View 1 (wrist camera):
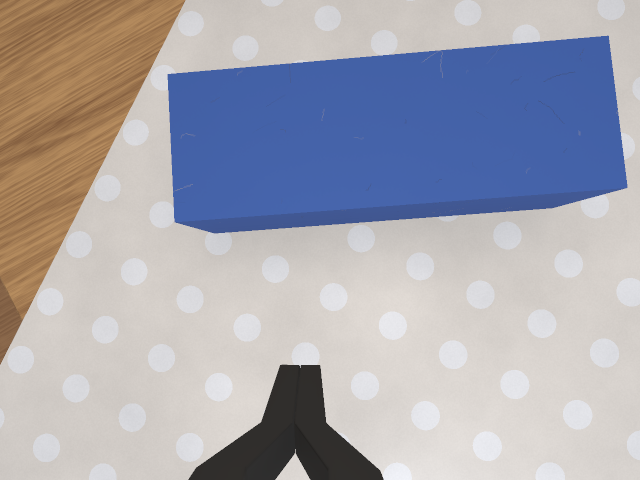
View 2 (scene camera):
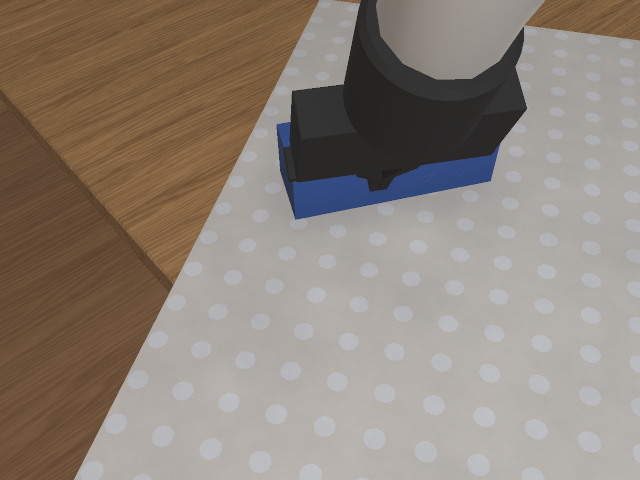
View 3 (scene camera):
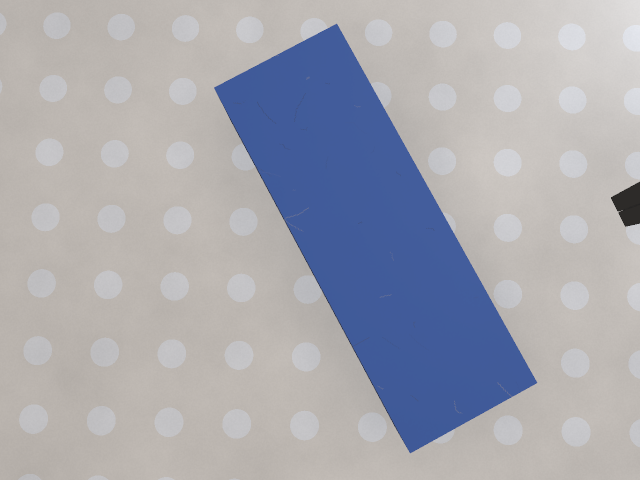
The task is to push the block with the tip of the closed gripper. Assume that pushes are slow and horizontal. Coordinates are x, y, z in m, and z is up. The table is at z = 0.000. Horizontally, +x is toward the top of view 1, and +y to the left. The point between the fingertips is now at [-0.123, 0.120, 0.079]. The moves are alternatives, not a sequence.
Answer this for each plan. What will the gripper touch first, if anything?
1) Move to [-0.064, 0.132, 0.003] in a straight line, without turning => The block
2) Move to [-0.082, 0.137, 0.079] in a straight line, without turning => Nothing
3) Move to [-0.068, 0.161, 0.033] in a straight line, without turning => The block
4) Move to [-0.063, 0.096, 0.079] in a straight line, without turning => Nothing
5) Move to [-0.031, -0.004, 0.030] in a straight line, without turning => The block
